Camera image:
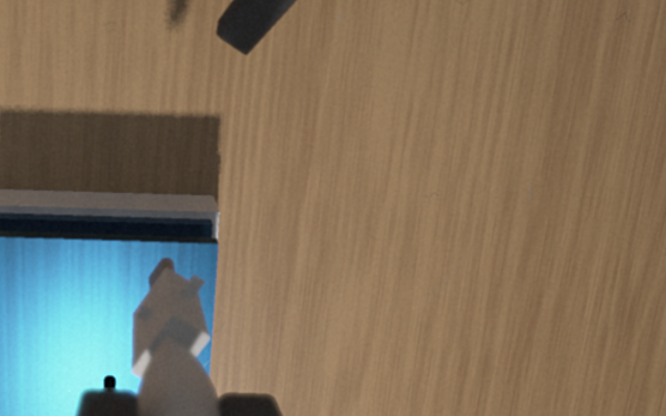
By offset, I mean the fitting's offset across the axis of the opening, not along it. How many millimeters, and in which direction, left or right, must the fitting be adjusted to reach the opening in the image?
11 mm, left
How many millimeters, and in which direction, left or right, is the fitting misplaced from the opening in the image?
11 mm, right
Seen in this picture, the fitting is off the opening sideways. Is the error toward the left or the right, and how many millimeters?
Toward the right, 11 mm
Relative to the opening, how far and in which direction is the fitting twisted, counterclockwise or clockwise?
It's twisted 31° clockwise.
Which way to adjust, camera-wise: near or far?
Far.
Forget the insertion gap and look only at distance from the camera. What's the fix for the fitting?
Move it away from the camera.
